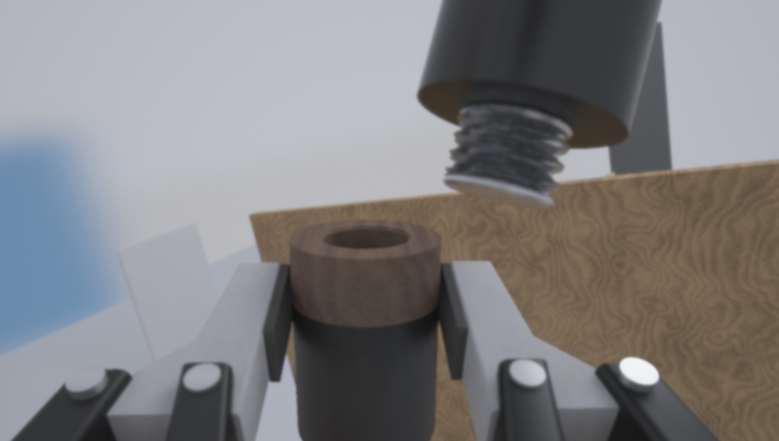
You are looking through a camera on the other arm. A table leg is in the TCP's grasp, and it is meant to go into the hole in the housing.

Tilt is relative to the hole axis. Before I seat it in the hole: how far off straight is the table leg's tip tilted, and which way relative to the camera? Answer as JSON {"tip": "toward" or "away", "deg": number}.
{"tip": "toward", "deg": 14}
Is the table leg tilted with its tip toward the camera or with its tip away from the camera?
It's tilted 14° with its tip toward the camera.
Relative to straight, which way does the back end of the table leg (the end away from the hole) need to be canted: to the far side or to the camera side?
Camera side
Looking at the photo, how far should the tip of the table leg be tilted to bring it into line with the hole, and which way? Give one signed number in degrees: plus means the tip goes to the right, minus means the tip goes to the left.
13°
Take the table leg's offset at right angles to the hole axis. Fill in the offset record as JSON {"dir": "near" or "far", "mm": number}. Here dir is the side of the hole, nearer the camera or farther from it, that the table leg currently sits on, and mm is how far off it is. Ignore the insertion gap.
{"dir": "near", "mm": 22}
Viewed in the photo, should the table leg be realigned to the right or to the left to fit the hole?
Left
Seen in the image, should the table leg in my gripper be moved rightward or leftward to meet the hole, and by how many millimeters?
Leftward, 21 mm
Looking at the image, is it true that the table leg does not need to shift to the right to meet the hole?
Yes
